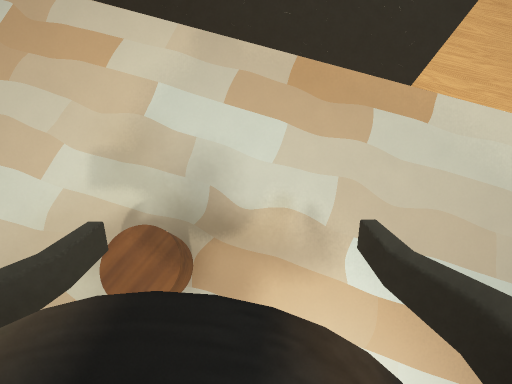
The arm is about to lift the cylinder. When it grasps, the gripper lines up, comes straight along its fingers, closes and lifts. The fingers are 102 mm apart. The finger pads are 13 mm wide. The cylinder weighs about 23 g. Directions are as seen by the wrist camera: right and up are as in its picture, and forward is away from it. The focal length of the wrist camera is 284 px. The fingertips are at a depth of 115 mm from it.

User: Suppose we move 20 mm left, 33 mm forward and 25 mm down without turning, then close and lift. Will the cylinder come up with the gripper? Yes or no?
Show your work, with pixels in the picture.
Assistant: Open fingertips: (100, 274) and (296, 273)
Their height above the table: 23 mm
Way in: clear.
The fingers overlap it by 13 mm from their tips.
Width at the pads: 39 mm
Once gripped, the pads press on it head-on.
Weight: about 23 g
Center of mass: (150, 265)
The pads can hold that.
Answer: Yes
